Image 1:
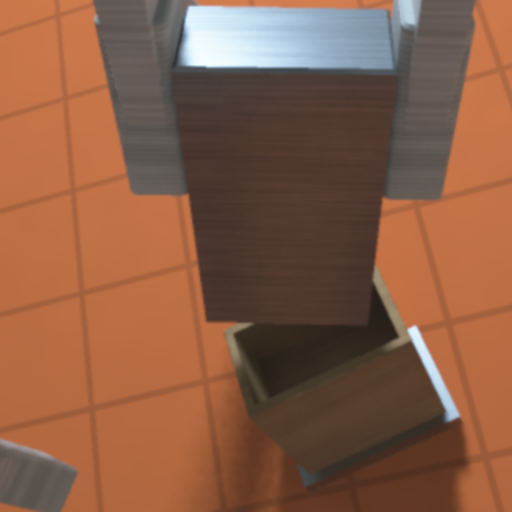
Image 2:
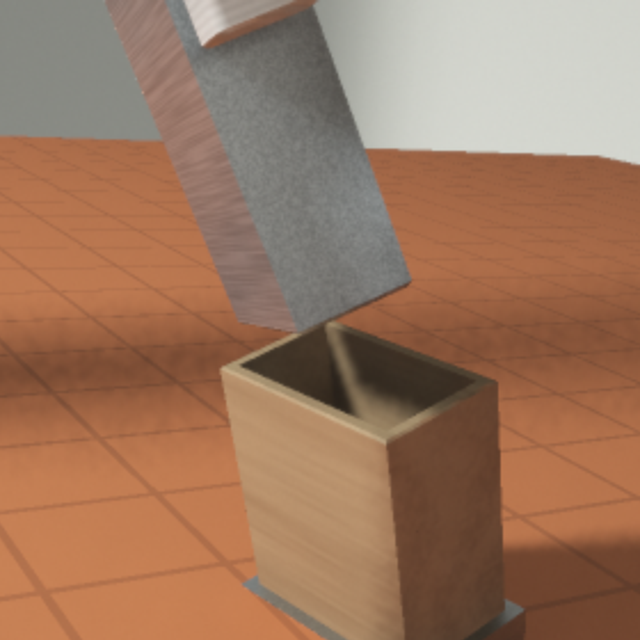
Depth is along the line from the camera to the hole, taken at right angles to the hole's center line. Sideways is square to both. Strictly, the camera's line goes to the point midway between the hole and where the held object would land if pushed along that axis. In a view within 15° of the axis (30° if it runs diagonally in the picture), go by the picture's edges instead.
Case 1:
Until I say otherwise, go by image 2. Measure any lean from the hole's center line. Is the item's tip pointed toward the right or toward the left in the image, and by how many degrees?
Toward the right, 15°
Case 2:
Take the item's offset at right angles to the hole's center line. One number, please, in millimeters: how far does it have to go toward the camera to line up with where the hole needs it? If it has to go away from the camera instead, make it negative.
-3.0 mm
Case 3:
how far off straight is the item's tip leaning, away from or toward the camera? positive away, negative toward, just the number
-14°
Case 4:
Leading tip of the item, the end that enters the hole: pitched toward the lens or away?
Toward the lens
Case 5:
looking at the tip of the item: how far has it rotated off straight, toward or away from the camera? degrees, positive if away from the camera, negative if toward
-14°
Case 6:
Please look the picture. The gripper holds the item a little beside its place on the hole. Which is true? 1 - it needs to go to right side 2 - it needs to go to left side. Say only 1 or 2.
1
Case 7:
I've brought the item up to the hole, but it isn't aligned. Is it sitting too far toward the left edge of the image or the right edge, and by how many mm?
The left edge, 3.8 mm
